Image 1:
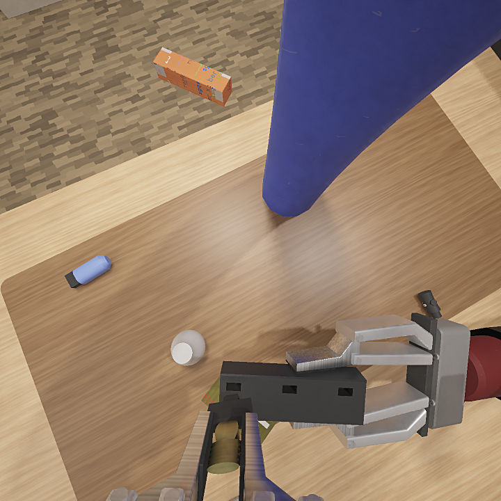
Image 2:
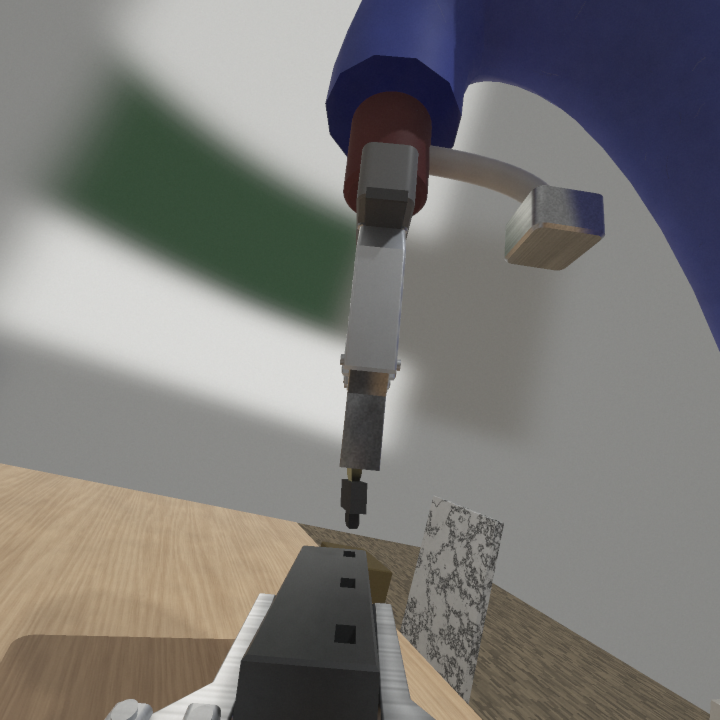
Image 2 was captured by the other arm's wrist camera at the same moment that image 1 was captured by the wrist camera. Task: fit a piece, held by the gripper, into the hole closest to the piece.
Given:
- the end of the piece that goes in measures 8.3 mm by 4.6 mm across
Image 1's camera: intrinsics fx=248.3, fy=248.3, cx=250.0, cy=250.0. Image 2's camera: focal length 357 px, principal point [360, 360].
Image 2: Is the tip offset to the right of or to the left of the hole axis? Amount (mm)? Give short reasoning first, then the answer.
Tip at [351, 527], hole at [349, 553]
Gap along the axis ≈ 10.2 mm
Pushed straight in, it lands at [349, 553]
Its miss has a component of 0.4 px to the right
Scale that way ≈ 2.4 px/mm
Offset = 0.4 / 2.4 = 0.2 mm
Answer: Right, 0.2 mm
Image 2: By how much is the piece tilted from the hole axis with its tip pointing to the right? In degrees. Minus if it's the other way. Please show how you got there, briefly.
Tip at [351, 527]
20 mm back along its center line: [353, 478]
If it were straight, that would be at [355, 478]
The difference has a component of 1.6 px to the left
At about 2.28 px/mm, that's 1.6 / 2.28 = 0.7 mm
Its tail end leans asin(0.7 / 20) = 2° that way, so its tip points to the right
Answer: +2
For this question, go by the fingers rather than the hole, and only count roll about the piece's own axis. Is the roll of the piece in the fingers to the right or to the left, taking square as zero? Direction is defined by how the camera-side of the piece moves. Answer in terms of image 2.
Right
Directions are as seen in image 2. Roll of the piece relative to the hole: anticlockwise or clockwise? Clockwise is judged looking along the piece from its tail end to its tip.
Anticlockwise
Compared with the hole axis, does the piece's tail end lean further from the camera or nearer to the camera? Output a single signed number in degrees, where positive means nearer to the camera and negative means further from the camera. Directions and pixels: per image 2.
-1
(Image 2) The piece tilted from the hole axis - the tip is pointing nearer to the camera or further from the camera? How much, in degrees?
Nearer, 1°
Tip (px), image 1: [232, 397]
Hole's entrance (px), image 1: [233, 386]
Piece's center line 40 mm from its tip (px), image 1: [223, 466]
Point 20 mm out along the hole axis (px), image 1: [230, 410]
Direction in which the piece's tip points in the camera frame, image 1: [0.01, -0.09, 1.00]
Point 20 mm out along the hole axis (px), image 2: [353, 502]
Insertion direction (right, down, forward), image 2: [-0.08, 0.97, -0.25]
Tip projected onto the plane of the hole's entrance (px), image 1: [233, 386]
